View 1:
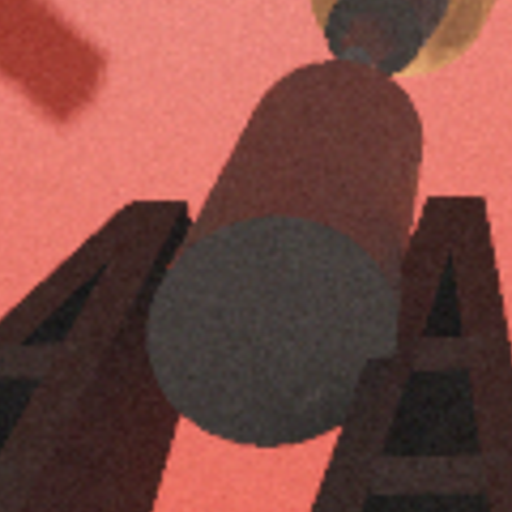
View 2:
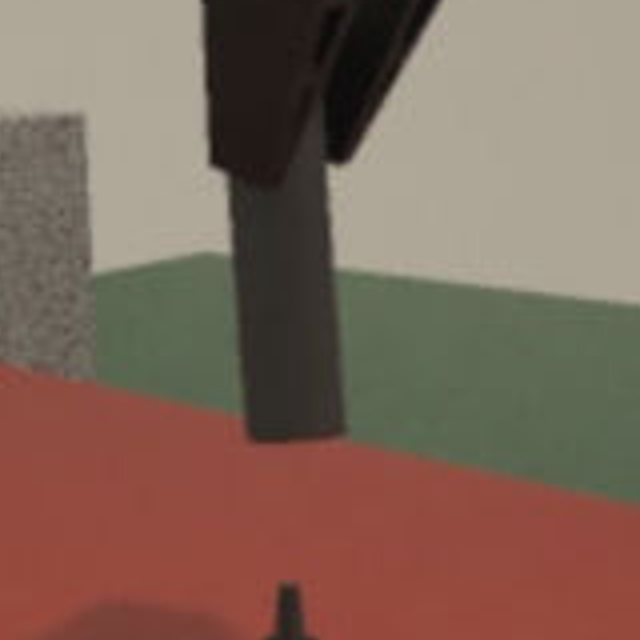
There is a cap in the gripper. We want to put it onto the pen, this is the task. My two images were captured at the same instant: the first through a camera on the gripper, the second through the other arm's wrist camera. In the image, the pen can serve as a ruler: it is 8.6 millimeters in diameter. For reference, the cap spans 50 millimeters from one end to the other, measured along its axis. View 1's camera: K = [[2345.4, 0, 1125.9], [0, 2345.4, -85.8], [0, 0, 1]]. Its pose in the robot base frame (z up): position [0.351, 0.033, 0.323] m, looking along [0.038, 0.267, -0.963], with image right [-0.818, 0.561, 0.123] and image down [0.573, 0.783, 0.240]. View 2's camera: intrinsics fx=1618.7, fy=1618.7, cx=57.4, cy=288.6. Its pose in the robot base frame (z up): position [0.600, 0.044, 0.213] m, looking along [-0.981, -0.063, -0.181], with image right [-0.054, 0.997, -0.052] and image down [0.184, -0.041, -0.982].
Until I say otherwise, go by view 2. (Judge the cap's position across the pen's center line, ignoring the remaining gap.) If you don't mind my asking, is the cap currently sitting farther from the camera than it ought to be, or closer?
farther

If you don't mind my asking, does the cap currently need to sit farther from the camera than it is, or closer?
closer

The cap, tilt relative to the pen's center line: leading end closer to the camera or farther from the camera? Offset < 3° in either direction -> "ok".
Closer

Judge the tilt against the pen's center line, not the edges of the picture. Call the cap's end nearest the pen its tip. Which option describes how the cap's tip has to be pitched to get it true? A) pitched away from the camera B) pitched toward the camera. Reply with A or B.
A

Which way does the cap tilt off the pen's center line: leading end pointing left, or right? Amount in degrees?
3° right

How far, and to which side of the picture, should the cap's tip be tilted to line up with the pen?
3° to the left

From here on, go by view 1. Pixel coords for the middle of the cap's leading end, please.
(335, 142)

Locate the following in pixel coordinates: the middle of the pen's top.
(355, 62)

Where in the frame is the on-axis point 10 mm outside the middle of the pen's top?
(329, 102)

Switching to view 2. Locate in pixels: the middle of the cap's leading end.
(296, 438)

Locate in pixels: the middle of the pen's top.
(288, 584)

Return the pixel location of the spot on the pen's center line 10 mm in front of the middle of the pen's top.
(286, 505)

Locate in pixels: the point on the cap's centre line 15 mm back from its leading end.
(286, 312)

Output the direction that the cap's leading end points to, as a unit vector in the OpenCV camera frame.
[0.07, 1.00, -0.01]

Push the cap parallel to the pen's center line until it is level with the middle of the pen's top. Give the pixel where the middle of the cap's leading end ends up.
(300, 580)

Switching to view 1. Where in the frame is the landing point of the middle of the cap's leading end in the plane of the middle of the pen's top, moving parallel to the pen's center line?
(381, 66)

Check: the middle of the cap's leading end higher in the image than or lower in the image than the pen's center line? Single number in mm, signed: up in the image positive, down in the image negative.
-0.5
